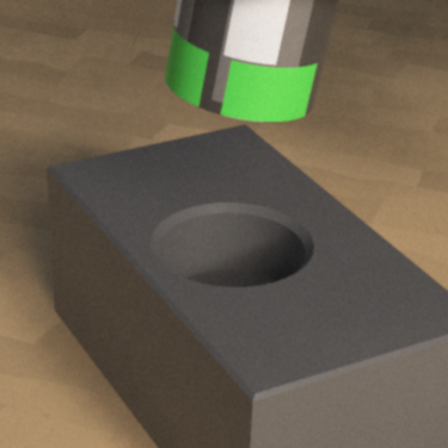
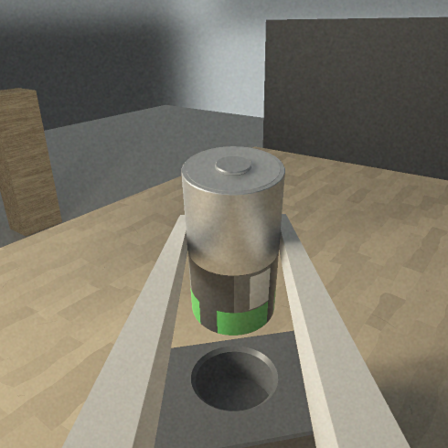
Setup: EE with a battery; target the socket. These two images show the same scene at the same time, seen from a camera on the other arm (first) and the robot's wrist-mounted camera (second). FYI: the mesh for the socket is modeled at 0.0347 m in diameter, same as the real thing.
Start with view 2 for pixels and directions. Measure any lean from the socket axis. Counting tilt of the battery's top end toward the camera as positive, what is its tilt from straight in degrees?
9°

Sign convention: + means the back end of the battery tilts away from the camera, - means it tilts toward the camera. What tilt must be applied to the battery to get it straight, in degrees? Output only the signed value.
+9

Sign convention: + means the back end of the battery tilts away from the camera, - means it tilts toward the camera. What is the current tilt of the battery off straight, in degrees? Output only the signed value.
-9
